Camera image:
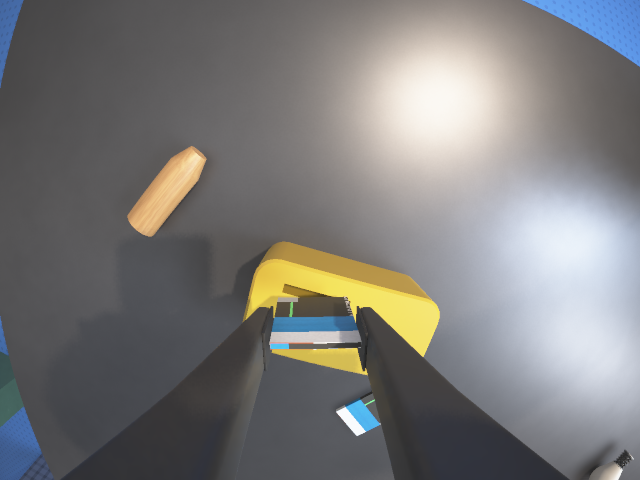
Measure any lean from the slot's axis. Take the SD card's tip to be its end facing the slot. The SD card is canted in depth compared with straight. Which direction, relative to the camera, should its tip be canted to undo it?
Away from the camera
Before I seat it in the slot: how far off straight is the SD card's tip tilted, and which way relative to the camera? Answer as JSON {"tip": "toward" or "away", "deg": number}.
{"tip": "toward", "deg": 2}
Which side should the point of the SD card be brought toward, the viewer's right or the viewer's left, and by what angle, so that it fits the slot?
The viewer's right, 2°
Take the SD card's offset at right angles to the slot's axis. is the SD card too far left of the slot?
yes
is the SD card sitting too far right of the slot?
no
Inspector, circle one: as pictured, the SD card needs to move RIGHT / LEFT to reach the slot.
Right
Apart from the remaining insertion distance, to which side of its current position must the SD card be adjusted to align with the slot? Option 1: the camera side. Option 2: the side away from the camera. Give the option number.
2
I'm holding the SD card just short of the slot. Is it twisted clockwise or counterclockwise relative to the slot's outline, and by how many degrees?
Counterclockwise, 16 degrees.
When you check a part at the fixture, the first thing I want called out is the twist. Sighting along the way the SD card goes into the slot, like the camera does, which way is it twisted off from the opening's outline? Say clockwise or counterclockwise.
counterclockwise
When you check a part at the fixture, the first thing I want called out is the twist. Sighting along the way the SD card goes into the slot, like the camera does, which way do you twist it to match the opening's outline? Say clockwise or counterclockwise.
clockwise
